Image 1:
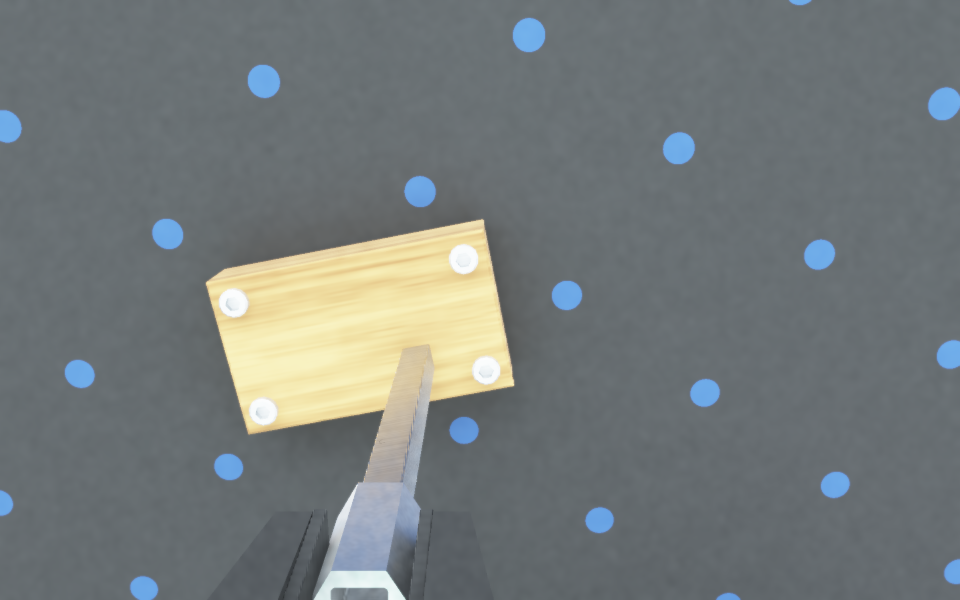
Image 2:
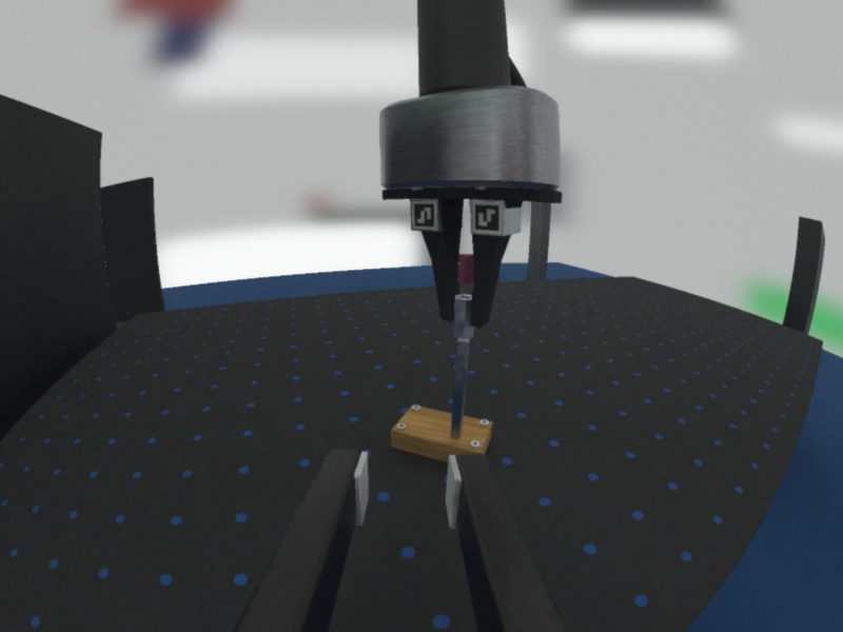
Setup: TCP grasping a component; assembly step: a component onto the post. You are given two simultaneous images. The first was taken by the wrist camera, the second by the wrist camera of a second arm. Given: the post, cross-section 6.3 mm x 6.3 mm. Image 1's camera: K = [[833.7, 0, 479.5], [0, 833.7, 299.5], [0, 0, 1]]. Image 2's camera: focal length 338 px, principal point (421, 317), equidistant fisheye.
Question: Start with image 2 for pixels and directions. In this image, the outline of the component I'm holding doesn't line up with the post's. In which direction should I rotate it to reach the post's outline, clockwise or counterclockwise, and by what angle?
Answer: Counterclockwise, 11°.
